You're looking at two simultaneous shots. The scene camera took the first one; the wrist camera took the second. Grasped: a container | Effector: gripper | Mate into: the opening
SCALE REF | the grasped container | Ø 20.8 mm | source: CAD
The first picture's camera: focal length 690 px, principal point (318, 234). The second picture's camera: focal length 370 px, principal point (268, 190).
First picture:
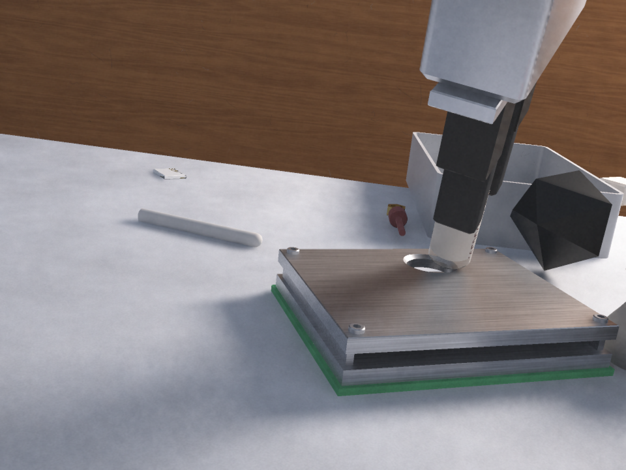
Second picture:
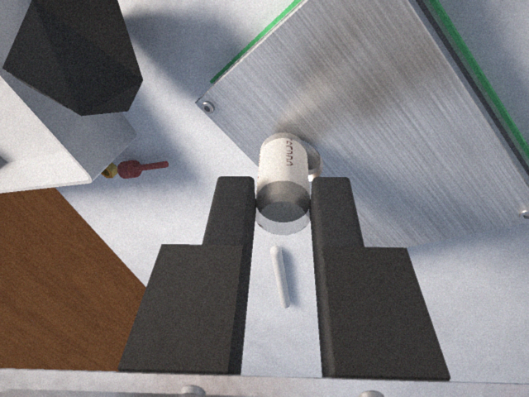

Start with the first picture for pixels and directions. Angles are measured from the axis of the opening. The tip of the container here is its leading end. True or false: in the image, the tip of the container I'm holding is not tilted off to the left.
False
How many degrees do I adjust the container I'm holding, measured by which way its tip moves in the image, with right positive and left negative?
3°
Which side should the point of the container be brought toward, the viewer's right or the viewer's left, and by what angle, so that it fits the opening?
The viewer's right, 3°
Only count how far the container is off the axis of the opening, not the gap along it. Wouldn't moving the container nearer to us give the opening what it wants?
Yes
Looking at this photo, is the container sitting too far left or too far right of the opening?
It's sitting too far right.
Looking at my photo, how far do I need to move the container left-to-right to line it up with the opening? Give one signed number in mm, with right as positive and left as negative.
-8.4 mm
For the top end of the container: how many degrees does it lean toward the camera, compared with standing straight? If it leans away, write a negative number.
+21°
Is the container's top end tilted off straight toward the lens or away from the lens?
Toward the lens, 21 degrees.
